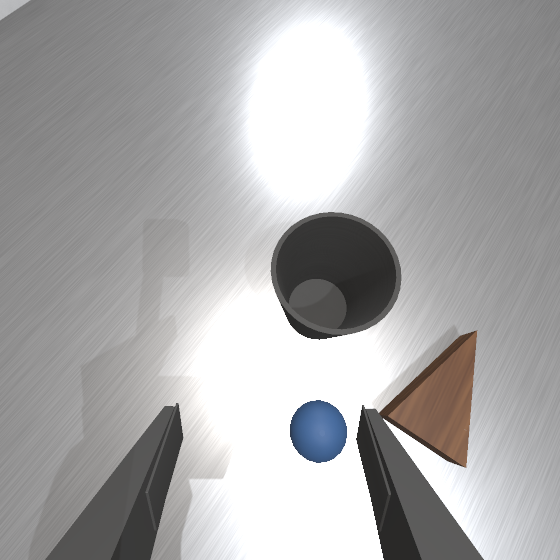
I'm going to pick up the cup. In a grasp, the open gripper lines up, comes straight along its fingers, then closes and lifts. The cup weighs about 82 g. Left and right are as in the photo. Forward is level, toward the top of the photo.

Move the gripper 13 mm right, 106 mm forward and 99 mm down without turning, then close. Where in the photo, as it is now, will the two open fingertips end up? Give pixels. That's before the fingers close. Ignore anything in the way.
[247, 255] and [333, 257]

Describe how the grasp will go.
It's held firmly, and lifts cleanly.

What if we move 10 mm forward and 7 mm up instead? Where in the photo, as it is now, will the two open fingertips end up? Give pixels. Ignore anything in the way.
[179, 391] and [361, 393]

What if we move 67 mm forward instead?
[196, 248] and [346, 251]

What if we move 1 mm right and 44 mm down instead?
[205, 415] and [337, 416]
